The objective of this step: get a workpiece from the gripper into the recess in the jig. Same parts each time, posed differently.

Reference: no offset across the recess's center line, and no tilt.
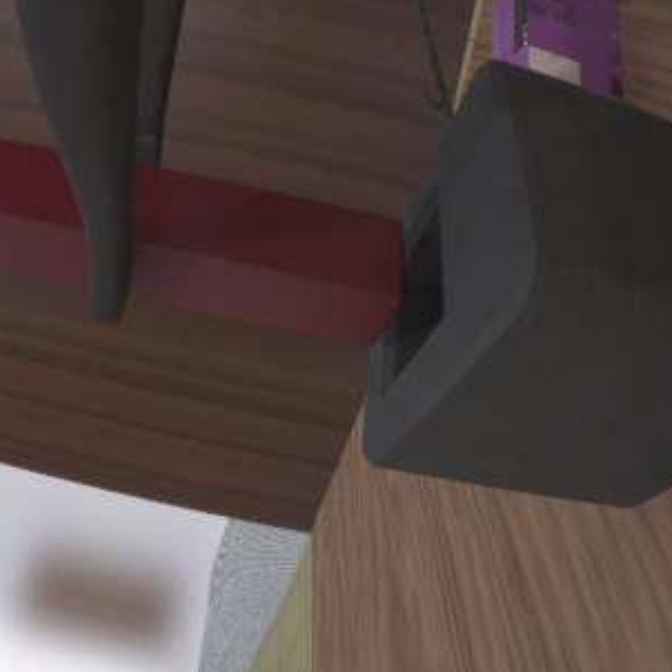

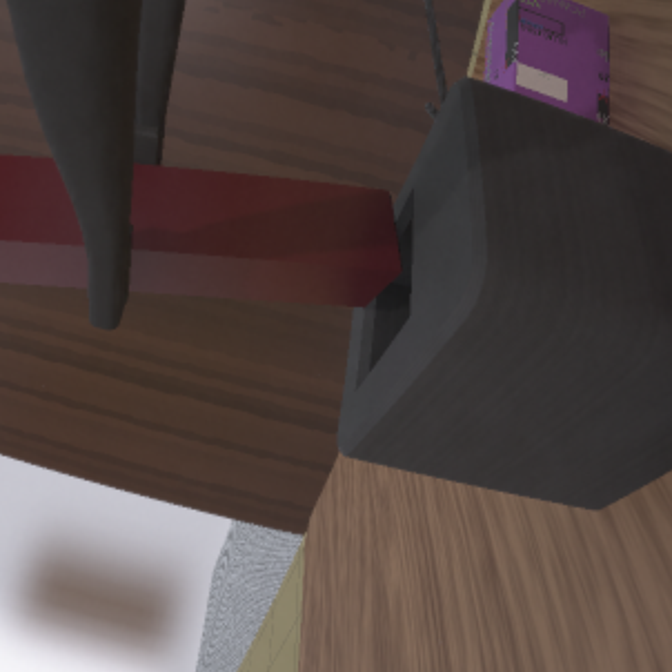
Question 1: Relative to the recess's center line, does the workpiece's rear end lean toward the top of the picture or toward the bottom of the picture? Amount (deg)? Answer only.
9 deg down
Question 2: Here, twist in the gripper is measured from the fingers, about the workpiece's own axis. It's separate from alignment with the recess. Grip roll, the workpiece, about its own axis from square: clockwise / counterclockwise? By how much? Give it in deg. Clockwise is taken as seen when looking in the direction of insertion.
8 deg clockwise
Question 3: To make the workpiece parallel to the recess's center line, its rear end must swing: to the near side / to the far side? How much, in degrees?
12 deg to the far side
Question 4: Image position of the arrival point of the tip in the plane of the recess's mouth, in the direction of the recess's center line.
(394, 254)

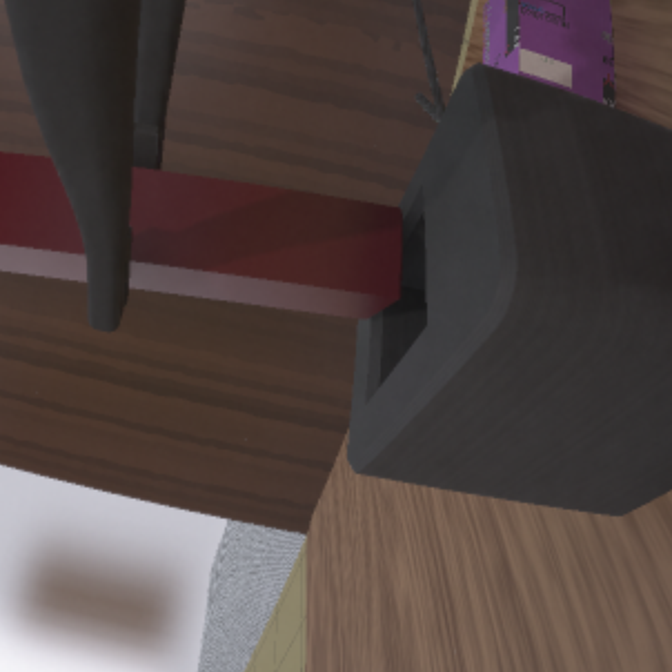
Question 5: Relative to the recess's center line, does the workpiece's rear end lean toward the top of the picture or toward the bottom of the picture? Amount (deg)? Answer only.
4 deg down
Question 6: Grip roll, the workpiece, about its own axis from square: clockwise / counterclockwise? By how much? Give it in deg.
18 deg clockwise
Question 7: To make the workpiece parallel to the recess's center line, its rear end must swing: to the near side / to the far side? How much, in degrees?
5 deg to the far side
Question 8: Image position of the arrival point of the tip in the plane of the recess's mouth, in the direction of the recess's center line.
(393, 268)

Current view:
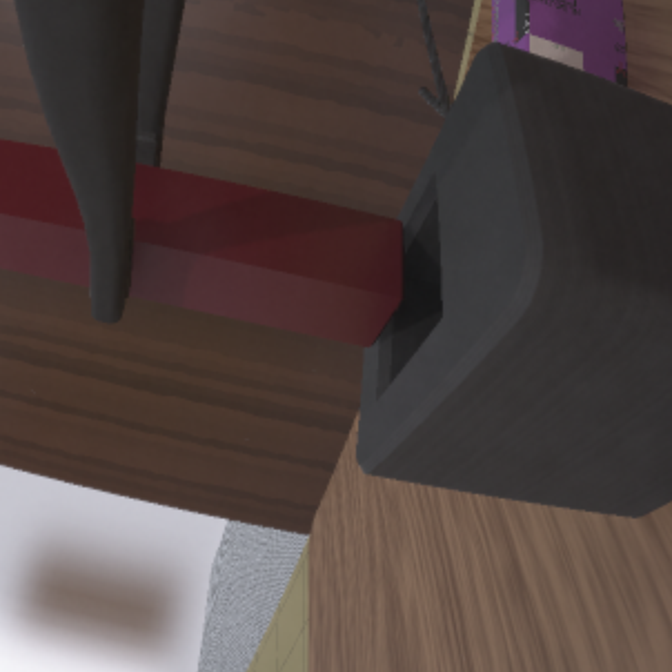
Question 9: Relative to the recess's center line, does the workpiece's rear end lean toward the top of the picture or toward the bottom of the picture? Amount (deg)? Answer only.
0 deg
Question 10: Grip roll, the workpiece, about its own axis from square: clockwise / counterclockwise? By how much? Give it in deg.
0 deg
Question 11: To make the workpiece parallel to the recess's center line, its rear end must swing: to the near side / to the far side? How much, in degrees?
0 deg
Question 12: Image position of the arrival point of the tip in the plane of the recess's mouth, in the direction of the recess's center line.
(396, 287)

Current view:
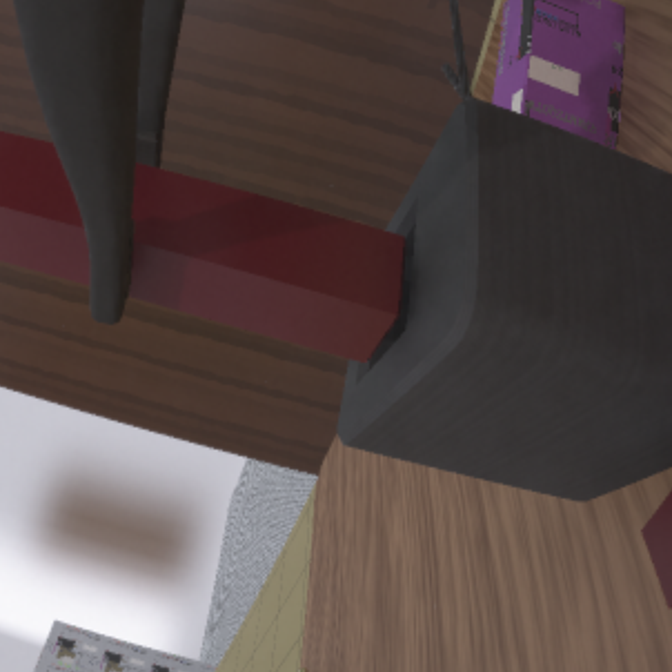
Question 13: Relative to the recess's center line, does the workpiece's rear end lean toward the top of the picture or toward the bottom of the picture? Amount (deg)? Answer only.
1 deg up
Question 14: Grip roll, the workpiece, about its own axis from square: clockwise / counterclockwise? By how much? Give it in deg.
0 deg
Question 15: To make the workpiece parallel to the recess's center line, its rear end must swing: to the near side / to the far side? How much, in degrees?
1 deg to the near side
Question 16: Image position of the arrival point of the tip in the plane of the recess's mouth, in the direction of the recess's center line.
(406, 306)

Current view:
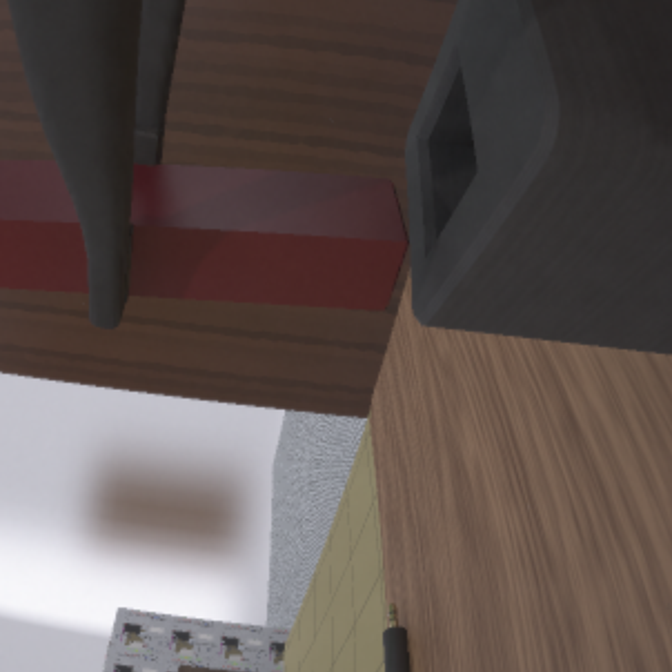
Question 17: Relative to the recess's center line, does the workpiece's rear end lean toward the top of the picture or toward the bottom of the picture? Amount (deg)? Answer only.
3 deg down
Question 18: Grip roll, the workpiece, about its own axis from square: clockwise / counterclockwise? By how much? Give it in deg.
10 deg counterclockwise
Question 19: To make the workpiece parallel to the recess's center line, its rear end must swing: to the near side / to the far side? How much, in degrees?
2 deg to the far side
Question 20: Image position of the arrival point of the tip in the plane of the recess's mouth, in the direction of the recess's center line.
(436, 250)

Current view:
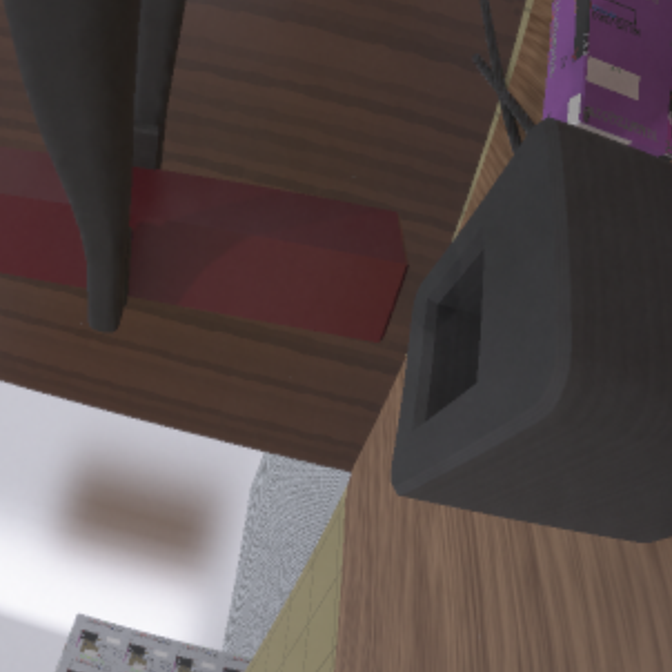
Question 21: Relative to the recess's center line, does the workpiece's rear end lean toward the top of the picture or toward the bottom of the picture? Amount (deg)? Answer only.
3 deg down
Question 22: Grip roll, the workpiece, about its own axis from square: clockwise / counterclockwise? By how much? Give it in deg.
19 deg counterclockwise
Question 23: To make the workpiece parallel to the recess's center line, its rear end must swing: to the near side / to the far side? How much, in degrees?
0 deg
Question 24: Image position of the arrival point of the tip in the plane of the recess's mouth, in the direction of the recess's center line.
(460, 295)

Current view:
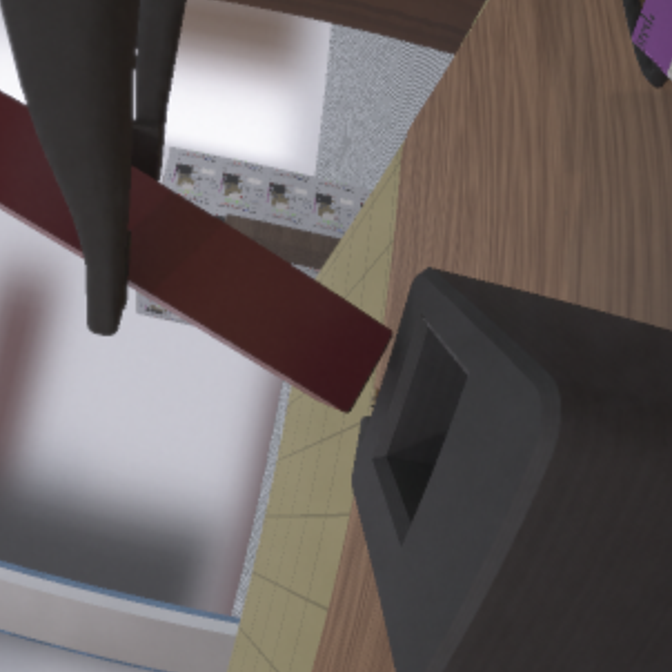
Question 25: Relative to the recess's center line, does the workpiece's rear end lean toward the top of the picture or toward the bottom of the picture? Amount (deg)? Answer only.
18 deg up
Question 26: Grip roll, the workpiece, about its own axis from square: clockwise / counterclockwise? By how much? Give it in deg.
31 deg clockwise
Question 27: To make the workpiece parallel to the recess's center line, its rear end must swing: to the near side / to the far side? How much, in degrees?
9 deg to the far side
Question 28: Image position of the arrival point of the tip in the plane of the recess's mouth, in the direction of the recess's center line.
(389, 377)
